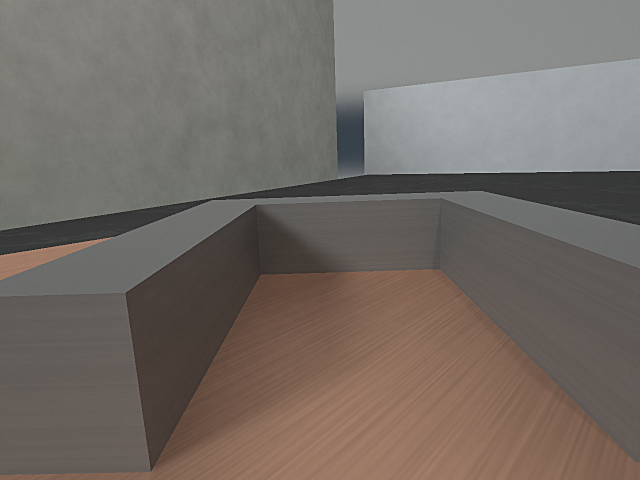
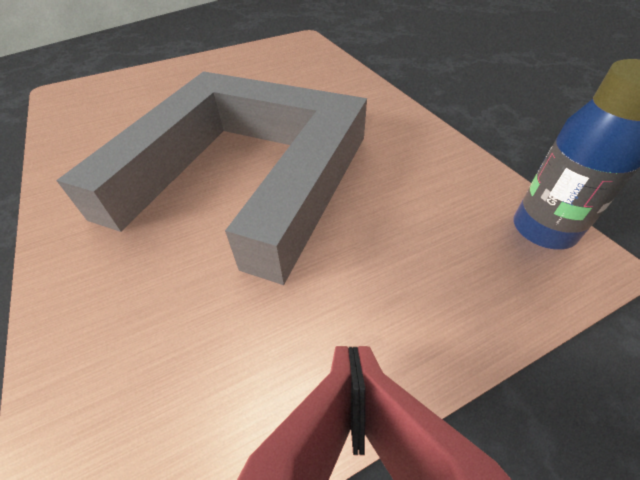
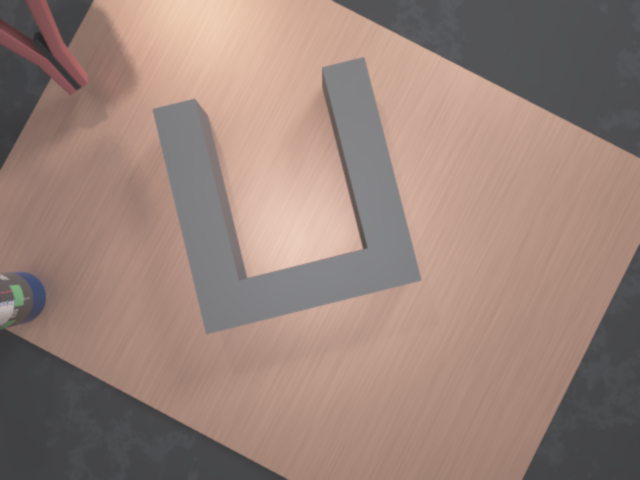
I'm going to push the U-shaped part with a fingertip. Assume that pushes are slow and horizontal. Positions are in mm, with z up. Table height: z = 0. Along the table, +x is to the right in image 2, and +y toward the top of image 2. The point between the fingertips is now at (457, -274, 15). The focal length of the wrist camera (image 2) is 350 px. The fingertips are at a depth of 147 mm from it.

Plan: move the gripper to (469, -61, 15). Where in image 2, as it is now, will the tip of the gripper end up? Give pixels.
(351, 110)

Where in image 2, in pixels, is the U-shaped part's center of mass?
(244, 145)

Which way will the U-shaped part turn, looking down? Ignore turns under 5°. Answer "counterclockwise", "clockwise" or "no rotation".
counterclockwise

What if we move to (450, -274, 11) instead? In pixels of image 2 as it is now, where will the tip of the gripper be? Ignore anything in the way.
(337, 375)
